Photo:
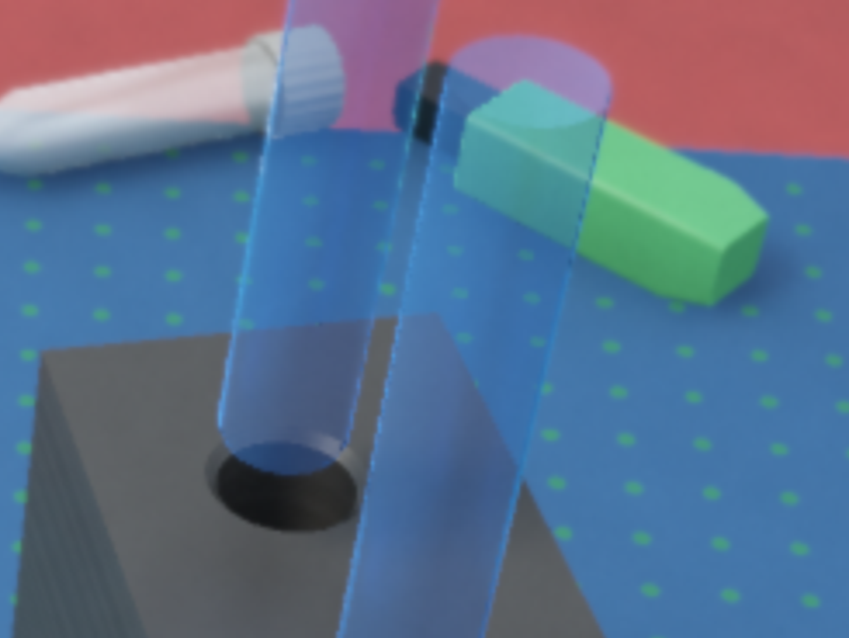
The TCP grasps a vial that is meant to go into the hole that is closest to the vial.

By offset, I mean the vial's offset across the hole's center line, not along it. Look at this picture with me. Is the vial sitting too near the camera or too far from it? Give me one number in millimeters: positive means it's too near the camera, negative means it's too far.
+3 mm
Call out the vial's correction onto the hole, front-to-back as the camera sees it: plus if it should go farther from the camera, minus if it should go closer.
+3 mm
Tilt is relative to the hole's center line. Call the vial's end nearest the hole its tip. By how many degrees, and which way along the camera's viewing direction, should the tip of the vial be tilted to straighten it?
2° away from the camera
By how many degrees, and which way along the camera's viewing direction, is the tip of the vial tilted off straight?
2° toward the camera
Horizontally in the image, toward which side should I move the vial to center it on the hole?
The right.
